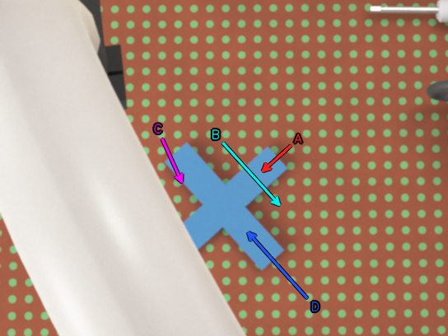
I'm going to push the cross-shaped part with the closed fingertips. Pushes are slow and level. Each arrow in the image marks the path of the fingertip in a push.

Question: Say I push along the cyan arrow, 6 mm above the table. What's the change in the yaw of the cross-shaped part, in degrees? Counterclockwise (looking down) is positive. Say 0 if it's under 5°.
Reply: -40
